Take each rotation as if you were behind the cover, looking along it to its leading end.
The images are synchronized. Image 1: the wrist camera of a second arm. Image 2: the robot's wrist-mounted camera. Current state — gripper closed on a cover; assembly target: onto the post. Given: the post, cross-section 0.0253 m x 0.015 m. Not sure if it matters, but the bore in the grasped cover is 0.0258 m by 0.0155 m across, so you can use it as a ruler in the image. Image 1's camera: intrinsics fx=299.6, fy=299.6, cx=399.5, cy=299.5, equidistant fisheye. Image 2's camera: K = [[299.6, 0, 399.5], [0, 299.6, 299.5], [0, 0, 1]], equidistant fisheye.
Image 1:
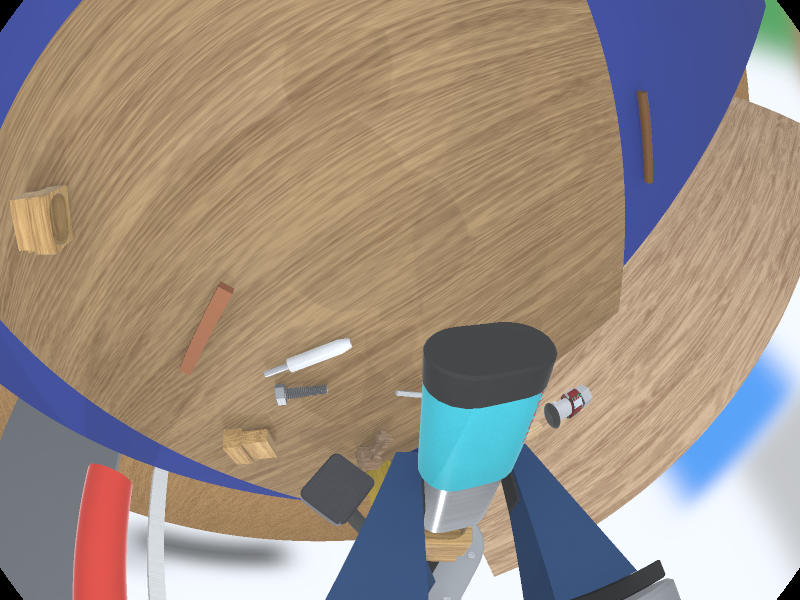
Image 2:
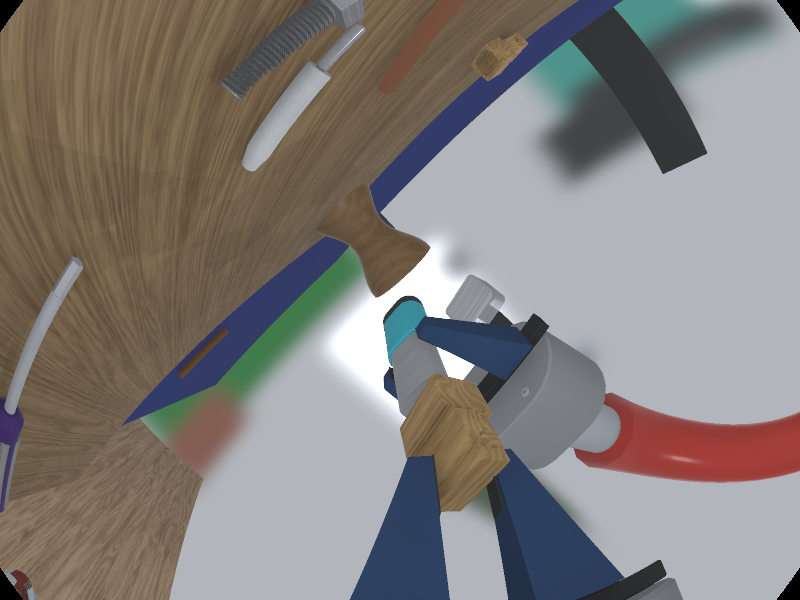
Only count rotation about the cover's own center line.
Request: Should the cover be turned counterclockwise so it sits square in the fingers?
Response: Yes
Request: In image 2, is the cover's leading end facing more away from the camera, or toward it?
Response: Away
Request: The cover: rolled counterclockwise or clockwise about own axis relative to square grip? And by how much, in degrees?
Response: Clockwise, 23.9°
